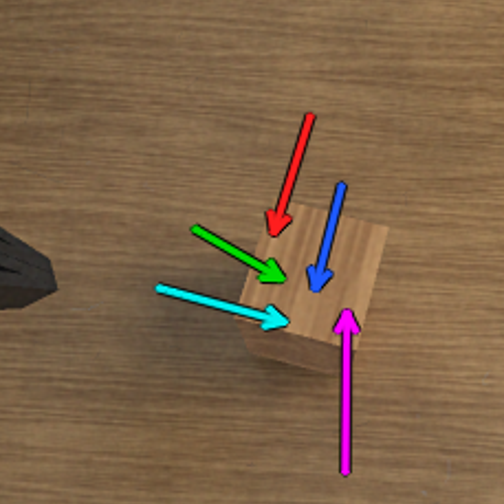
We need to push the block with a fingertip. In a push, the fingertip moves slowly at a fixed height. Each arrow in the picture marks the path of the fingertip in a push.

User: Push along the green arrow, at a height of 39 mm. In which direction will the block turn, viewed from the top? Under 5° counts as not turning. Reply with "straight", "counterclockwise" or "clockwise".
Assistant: straight
